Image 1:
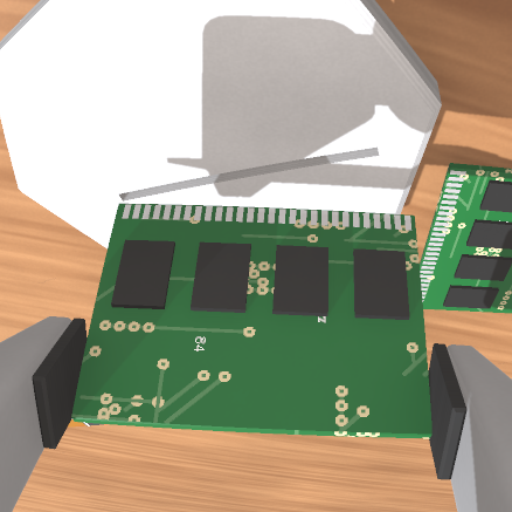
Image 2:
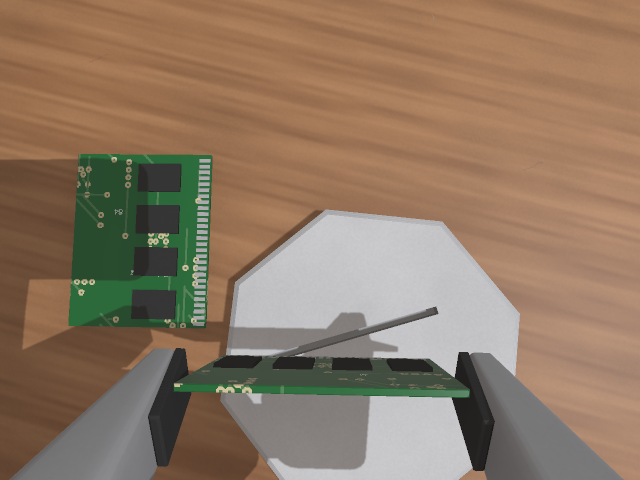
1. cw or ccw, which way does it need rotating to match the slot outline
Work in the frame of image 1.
ccw
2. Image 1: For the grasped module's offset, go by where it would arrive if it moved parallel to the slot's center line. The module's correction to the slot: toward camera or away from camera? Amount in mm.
Away from camera, 5.6 mm.
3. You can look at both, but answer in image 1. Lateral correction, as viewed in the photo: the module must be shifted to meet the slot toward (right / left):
Left
